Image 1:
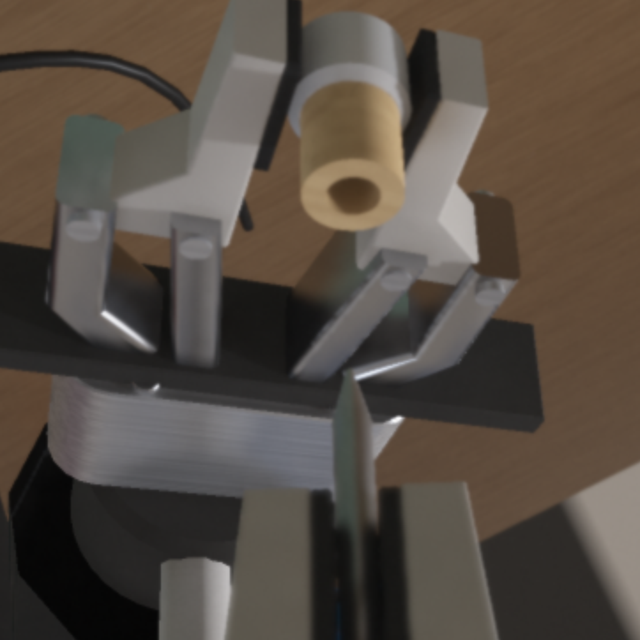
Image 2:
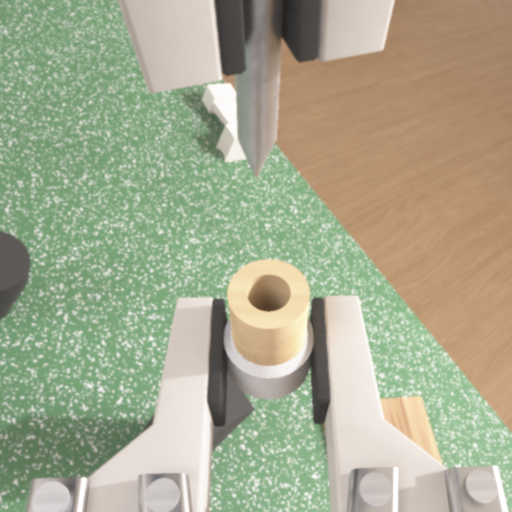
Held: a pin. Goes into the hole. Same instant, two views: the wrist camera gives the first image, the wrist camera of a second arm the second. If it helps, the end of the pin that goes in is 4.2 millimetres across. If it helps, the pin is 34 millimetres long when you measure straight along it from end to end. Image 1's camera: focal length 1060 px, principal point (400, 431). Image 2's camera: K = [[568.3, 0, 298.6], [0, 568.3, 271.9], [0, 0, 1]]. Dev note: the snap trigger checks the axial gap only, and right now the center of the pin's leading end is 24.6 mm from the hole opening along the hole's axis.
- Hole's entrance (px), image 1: (353, 196)
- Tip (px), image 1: (349, 370)
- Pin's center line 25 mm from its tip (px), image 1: (359, 599)
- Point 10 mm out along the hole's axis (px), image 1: (356, 263)
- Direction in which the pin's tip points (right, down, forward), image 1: [-0.06, -0.91, 0.42]
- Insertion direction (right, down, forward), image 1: [-0.06, -0.87, 0.49]
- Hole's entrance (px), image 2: (268, 292)
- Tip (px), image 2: (256, 174)
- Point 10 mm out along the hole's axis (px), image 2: (268, 252)
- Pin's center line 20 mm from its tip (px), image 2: (257, 18)
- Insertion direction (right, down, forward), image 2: [-0.04, 0.57, 0.82]
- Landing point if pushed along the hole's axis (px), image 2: (259, 291)
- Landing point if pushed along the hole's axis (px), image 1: (342, 192)

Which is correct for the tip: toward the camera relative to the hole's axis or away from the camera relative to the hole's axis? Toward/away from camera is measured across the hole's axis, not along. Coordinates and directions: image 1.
Toward

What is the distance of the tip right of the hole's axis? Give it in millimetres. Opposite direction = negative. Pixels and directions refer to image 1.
-1.2

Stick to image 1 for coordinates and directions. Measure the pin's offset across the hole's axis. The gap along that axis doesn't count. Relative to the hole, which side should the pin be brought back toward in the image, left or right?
Right

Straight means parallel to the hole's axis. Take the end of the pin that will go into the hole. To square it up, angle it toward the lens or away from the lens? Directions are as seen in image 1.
Away from the lens

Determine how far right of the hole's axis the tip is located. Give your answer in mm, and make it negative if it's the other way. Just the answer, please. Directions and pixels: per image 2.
-1.4

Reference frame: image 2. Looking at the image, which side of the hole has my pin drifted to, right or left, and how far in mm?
Left, 1.4 mm
